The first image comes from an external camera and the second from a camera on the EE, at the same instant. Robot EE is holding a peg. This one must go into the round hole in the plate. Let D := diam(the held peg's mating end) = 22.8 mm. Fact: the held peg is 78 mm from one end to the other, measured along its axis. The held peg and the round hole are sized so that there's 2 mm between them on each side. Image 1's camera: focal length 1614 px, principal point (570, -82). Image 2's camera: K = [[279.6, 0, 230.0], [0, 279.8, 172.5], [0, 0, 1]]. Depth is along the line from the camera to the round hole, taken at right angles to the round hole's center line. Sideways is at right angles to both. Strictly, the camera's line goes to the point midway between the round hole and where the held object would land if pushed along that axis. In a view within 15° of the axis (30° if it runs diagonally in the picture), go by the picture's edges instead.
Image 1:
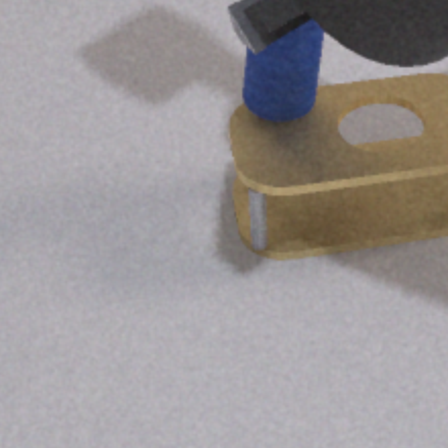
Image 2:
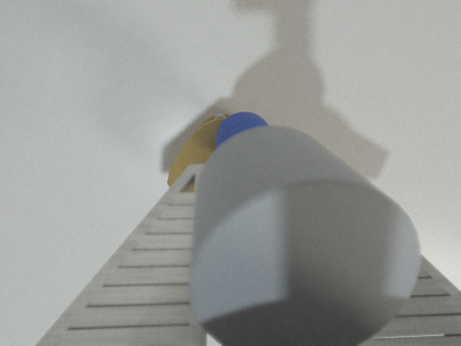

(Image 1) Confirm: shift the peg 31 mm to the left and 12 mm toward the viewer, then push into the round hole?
Not yet. That move goes the wrong way. Tilt the peg's back end 6 deg to the left and 3 deg away from the viewer, pivoting on its tip. Shift the peg 31 mm to the right and 12 mm toward the viewer. Then guide it straight in.
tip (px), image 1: (279, 95)
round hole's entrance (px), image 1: (381, 123)
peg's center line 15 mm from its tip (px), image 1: (283, 60)
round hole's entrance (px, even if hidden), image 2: (269, 209)
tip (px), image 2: (243, 139)
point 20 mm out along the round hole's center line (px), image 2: (279, 231)
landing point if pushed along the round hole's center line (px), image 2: (243, 139)
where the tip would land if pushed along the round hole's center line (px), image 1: (279, 100)
